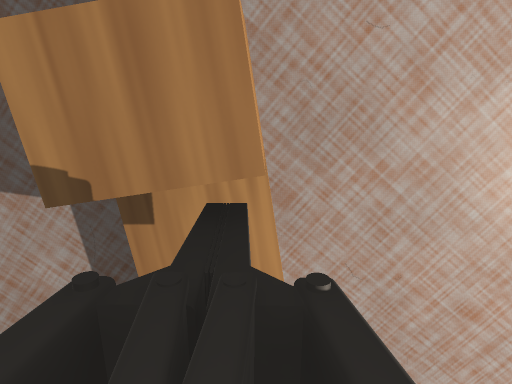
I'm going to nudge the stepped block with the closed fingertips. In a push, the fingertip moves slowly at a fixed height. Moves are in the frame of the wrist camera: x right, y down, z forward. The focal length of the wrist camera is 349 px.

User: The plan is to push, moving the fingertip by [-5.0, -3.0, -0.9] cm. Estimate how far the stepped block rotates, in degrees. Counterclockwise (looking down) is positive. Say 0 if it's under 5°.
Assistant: -13
